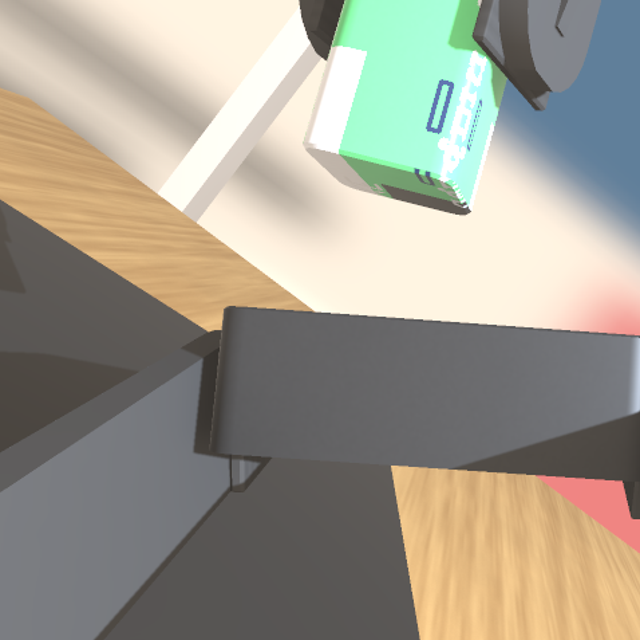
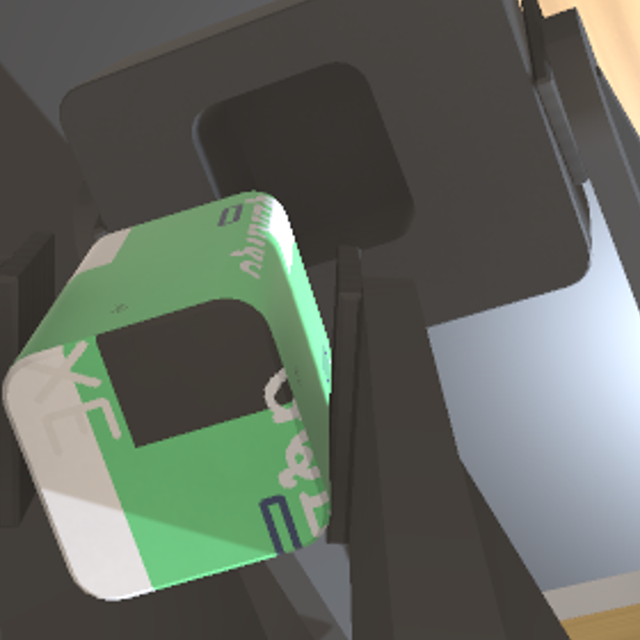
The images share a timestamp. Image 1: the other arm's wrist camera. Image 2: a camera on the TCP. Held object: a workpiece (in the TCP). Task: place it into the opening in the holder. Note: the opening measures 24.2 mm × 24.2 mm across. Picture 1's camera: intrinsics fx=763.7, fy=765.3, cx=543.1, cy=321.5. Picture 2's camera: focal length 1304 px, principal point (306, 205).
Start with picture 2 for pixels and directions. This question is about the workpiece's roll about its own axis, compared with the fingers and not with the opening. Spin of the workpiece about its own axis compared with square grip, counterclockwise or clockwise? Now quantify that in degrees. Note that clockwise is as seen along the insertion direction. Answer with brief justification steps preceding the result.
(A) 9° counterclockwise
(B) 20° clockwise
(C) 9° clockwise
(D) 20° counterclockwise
Across its tip, its midline runs from (118, 335) to (303, 279)
Square in the fingers, that would run from (112, 302) to (307, 312)
So it's rolled about 20° counterclockwise
=> D
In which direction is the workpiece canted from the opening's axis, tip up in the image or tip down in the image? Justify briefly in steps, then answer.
Tip at (210, 307)
30 mm back along its center line: (180, 407)
If it were straight, that would be at (128, 427)
The difference has a component of 21.8 px up in the image
At about 9.8 px/mm, that's 21.8 / 9.8 = 2.2 mm
Its back end leans asin(2.2 / 30) = 4° that way, so its tip points down in the image
=> down
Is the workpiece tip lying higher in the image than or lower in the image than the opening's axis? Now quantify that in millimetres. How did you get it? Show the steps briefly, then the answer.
Tip at (210, 307), opening at (302, 173)
Gap along the axis ≈ 21.9 mm
Pushed straight in, it lands at (252, 244)
Its miss has a component of 74.7 px down in the image
Scale that way ≈ 7.42 px/mm
Offset = 74.7 / 7.42 = 10.1 mm
=> lower, 10.1 mm
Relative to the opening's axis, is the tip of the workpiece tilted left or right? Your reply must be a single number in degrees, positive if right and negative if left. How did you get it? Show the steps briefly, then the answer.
Tip at (210, 307)
30 mm back along its center line: (180, 407)
If it were straight, that would be at (128, 427)
The difference has a component of 52.3 px right
At about 10.47 px/mm, that's 52.3 / 10.47 = 5.0 mm
Its back end leans asin(5.0 / 30) = 10° that way, so its tip points left
=> -10
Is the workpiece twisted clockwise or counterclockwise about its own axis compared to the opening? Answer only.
clockwise
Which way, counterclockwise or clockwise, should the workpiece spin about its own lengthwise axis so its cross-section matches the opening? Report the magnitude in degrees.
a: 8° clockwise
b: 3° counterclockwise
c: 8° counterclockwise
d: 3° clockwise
b
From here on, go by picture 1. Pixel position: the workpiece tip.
(391, 184)
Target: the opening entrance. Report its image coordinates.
(447, 331)
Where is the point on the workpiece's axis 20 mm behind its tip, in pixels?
(425, 64)
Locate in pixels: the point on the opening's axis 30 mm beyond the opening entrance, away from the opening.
(462, 151)
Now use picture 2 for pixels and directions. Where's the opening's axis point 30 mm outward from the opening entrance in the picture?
(249, 251)
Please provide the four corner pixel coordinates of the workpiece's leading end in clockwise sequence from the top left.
(85, 245), (272, 187), (332, 368), (150, 421)
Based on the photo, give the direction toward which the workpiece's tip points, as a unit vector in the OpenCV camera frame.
[0.02, -0.23, 0.97]
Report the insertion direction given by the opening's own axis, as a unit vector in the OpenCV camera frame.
[0.18, -0.30, 0.94]
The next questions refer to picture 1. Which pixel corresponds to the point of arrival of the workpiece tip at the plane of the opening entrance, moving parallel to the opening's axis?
(379, 324)
